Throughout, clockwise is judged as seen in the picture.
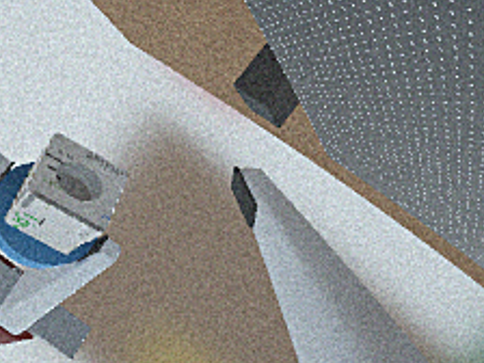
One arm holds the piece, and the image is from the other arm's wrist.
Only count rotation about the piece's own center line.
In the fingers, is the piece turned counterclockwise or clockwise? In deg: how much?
9° counterclockwise

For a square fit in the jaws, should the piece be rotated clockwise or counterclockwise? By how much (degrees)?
9° clockwise
